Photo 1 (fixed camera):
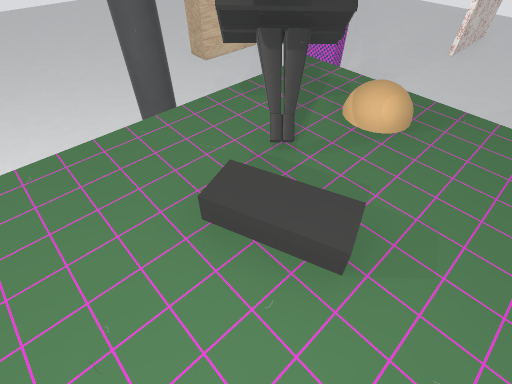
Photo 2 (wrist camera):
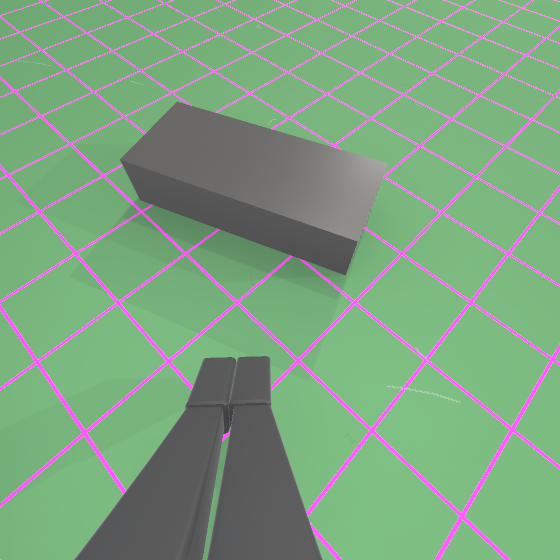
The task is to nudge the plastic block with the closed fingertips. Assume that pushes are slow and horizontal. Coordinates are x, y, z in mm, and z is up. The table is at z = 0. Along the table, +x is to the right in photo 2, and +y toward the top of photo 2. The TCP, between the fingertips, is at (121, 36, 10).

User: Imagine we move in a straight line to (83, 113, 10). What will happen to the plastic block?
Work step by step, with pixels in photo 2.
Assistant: The push goes from (237, 370) to (155, 175).
In photo 2, it goes mostly up.
The center of mass is at (256, 183).
The push's line passes left of the center of mass.
Pushing up, left of the center of mass, turns it clockwise.
Answer: It slides, and turns clockwise by about 15° (seen from above).

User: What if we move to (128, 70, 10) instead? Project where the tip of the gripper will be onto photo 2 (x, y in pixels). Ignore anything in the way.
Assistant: (266, 269)

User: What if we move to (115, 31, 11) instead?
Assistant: (216, 388)

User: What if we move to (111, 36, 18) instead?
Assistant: (200, 362)
